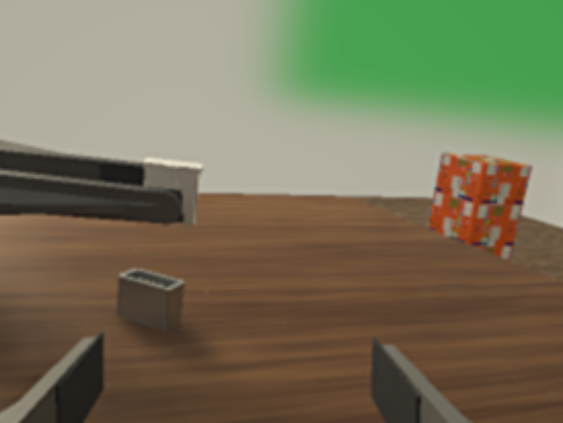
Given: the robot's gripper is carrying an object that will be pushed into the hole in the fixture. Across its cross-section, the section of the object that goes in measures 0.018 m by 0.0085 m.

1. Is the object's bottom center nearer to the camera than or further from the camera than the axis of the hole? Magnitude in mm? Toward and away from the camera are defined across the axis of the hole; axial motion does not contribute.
Can't tell exactly from this view: somewhere between 3.0 mm nearer and 7.0 mm further. I'd look again from closer, or from another side.
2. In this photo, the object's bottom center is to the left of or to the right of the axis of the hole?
right
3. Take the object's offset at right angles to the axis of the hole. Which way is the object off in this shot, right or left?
It's off to the right.
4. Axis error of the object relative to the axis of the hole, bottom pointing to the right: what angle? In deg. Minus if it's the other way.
0
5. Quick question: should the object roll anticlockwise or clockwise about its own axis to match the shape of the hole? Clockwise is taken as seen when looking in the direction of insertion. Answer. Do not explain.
clockwise
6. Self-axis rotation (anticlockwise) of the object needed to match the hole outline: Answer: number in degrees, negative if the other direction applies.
-23
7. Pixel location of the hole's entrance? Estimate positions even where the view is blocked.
[151, 278]
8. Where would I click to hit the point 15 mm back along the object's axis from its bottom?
[172, 177]
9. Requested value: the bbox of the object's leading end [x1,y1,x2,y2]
[140, 214, 195, 226]
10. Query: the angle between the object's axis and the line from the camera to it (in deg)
76 degrees
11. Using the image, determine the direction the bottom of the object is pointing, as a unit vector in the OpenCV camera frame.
[-0.10, 0.96, 0.28]
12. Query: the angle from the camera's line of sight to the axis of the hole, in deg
71 degrees
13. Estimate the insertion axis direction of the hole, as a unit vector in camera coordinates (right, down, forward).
[-0.10, 0.96, 0.28]
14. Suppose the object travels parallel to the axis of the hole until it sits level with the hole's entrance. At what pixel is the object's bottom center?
[163, 277]
